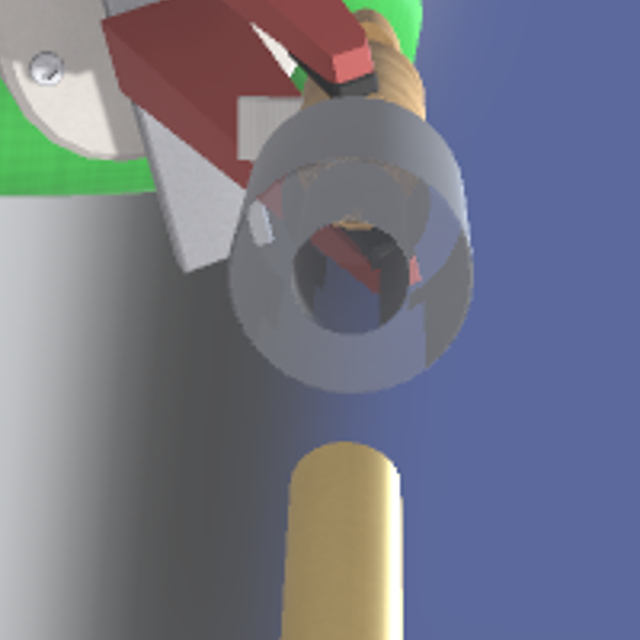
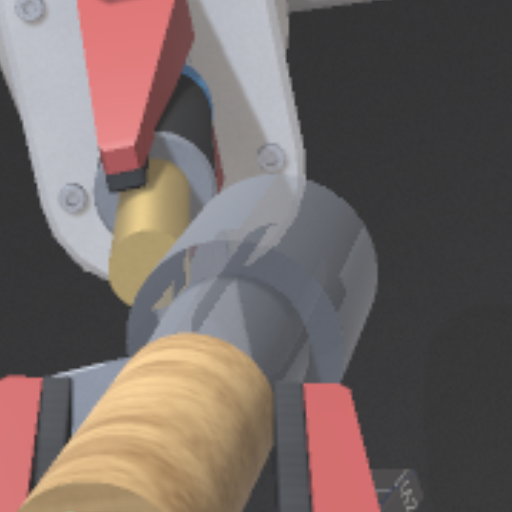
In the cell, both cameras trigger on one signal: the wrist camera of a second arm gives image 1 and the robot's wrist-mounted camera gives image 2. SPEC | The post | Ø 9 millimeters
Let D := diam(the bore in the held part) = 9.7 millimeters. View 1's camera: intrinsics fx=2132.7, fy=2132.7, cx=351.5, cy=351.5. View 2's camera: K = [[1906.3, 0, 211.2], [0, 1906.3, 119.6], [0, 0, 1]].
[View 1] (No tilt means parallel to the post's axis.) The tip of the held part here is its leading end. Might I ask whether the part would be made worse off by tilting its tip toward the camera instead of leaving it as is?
Yes
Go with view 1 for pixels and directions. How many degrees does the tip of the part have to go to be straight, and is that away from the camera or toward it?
13°, away from the camera
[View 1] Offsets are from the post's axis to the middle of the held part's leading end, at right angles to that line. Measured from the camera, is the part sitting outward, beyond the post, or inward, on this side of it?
Inward
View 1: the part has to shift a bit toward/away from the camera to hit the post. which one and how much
away, 14.0 mm
